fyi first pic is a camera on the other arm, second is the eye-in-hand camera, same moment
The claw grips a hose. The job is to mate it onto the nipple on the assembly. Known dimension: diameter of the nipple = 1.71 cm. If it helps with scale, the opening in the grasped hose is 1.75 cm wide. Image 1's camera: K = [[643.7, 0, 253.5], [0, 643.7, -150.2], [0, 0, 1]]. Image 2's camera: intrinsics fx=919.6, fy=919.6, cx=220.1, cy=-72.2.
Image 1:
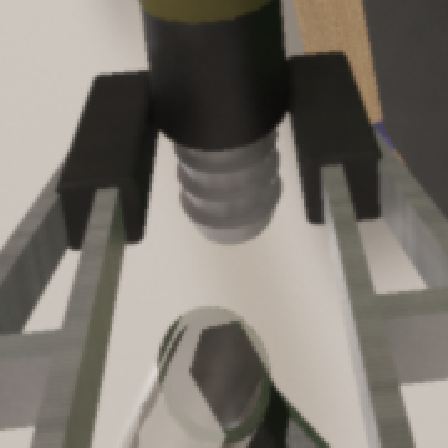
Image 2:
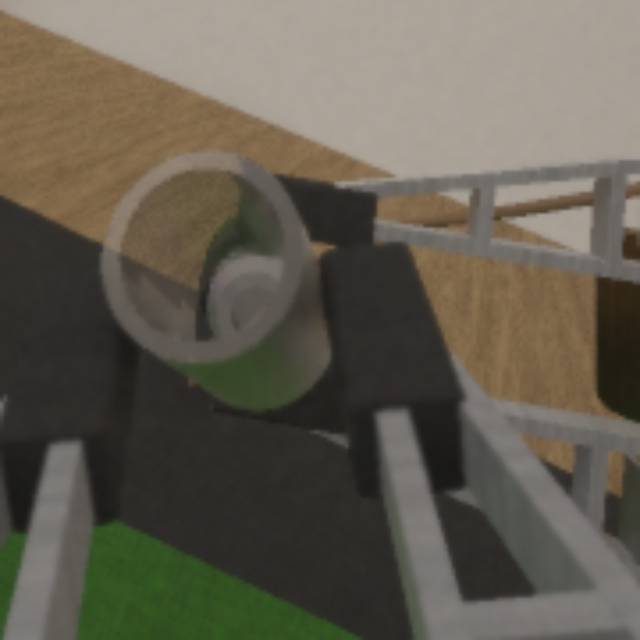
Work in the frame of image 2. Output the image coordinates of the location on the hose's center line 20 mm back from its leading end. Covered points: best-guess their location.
[229, 286]
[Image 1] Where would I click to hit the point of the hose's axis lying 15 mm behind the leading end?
[193, 412]
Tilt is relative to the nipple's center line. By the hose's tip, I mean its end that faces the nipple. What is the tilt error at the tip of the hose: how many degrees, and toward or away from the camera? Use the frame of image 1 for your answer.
16° toward the camera
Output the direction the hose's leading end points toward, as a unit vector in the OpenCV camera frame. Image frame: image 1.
[0.31, -0.86, -0.40]
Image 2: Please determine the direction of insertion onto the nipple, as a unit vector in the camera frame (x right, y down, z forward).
[0.04, 0.18, 0.98]
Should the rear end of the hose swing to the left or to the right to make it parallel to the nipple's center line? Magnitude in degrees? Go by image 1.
Right, 20°
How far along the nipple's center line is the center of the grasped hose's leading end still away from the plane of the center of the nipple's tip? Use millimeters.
32.7 mm
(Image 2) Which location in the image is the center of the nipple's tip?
[256, 313]
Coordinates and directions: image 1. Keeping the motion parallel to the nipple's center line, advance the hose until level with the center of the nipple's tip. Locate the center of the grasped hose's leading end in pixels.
[197, 213]
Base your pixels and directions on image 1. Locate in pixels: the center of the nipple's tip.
[233, 212]
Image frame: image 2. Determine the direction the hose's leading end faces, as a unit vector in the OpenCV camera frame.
[0.20, 0.55, 0.81]
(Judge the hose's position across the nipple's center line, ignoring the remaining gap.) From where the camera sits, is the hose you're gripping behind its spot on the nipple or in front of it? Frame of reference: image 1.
Behind
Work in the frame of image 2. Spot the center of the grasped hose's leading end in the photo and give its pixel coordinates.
[257, 321]
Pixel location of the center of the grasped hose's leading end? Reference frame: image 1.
[215, 369]
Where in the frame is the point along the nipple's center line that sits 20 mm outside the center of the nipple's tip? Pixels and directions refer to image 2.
[256, 345]
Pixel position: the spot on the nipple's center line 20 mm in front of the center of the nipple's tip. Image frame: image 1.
[243, 310]
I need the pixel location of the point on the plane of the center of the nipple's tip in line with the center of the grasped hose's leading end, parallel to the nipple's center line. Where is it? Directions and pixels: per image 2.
[257, 275]
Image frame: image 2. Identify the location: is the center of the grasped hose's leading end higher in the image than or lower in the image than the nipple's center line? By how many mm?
Higher, 6.1 mm
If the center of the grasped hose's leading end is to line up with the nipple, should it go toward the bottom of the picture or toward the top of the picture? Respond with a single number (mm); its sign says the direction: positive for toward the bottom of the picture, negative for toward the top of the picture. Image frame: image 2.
6.1
